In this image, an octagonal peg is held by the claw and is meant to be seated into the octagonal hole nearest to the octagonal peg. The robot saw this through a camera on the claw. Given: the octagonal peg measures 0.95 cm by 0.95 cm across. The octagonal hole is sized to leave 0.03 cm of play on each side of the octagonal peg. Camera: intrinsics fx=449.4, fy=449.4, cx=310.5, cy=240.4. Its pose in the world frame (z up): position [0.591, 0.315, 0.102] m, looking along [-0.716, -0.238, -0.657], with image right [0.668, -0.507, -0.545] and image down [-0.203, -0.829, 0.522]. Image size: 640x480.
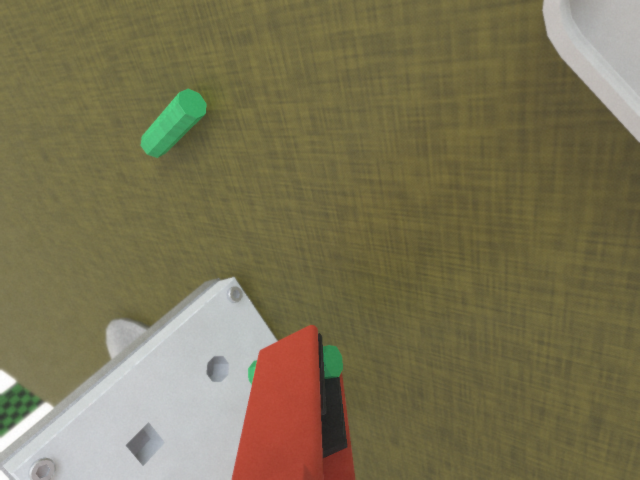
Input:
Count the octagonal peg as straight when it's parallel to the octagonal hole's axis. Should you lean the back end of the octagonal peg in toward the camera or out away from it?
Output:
toward
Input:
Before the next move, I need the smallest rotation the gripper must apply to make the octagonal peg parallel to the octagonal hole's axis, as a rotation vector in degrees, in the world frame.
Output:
[0, -13, 2]
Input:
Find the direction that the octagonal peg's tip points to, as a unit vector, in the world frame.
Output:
[-0.97, 0.03, 0.23]
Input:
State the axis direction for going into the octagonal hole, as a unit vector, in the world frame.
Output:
[-1.00, 0.00, 0.00]
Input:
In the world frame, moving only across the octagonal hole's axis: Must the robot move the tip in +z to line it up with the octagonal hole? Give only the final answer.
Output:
No
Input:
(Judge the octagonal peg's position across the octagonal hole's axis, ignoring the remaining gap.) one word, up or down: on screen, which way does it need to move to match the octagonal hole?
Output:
up
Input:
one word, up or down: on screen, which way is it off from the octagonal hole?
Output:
down
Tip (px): (257, 374)
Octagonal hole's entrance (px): (218, 368)
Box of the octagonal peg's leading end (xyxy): [248, 360, 267, 389]
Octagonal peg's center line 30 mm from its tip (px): (326, 362)
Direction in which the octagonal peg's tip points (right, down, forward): [-0.79, 0.29, 0.54]
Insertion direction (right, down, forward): [-0.67, 0.20, 0.72]
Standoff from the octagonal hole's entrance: 27.8 mm
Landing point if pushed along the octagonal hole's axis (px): (216, 374)
